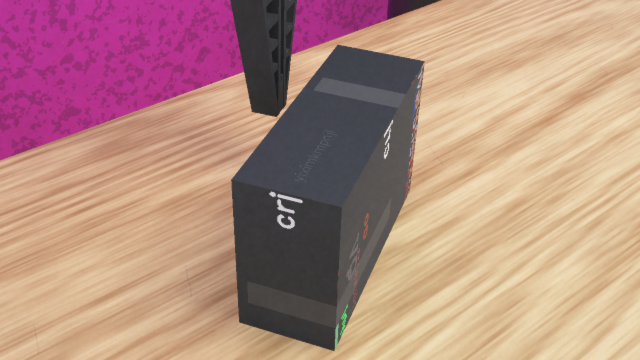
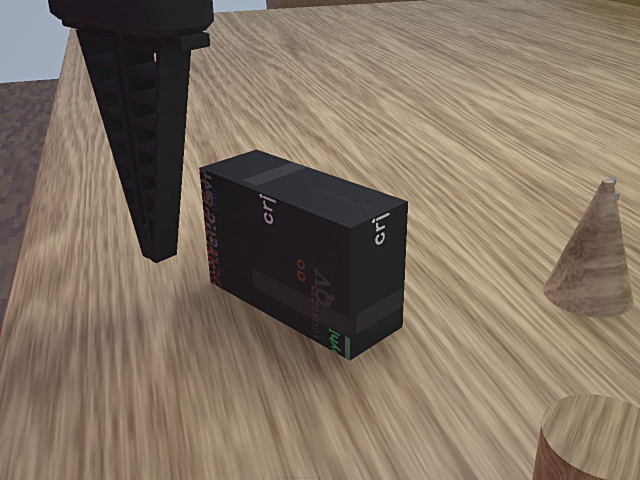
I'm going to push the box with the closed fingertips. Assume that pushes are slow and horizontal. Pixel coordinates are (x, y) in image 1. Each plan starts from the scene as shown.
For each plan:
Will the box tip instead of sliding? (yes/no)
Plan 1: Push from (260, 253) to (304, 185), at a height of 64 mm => no
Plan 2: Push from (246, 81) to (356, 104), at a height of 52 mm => no
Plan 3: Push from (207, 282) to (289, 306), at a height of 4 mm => no
